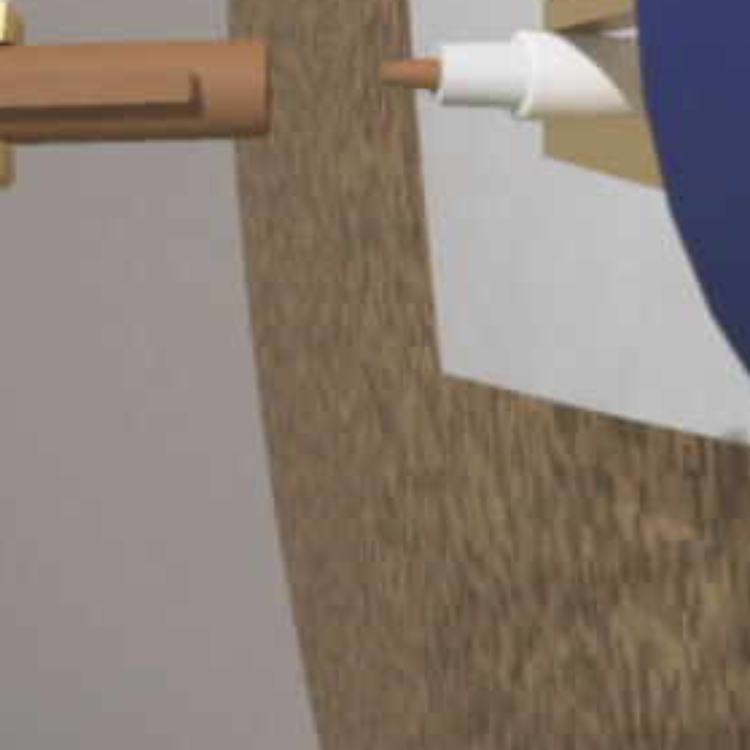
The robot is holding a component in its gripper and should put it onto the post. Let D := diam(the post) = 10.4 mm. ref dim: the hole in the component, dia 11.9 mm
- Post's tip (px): (381, 73)
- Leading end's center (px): (268, 88)
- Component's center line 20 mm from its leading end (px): (128, 91)
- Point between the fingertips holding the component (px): (13, 97)
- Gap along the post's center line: 17.8 mm
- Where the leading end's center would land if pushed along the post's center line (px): (391, 89)
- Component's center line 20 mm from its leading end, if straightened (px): (126, 87)
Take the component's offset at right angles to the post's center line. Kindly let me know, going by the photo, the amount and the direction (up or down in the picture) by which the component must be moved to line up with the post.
Up, 2.4 mm
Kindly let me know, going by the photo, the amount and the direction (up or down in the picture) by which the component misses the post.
Down, 2.4 mm
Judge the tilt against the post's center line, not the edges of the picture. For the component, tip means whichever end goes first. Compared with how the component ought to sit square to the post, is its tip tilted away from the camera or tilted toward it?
Toward it
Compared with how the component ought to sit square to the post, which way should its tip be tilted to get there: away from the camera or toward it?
Away from the camera
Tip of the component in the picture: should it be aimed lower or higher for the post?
lower
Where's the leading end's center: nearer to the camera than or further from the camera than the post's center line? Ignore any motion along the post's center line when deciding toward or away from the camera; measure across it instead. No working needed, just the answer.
Nearer
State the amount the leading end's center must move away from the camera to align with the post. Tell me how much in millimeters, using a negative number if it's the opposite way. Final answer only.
6.9
